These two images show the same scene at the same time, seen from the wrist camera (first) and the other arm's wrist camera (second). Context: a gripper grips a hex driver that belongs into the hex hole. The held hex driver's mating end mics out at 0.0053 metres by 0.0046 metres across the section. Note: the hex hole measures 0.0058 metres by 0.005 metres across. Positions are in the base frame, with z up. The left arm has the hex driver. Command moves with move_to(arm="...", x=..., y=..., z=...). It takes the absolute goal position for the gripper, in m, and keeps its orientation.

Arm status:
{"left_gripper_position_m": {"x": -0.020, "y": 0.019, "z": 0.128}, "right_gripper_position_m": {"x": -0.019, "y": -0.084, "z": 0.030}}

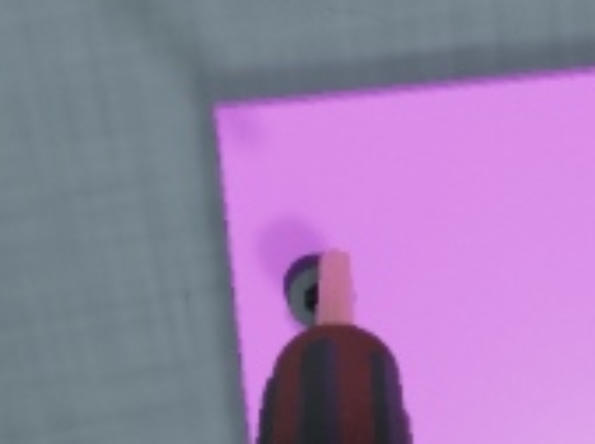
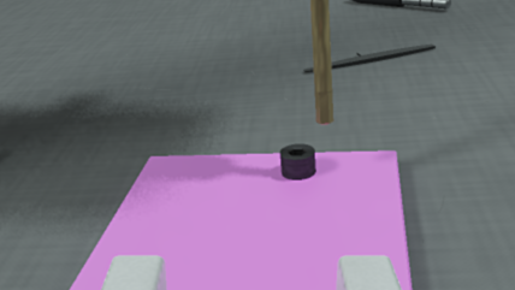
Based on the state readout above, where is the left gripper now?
{"x": -0.020, "y": 0.019, "z": 0.128}
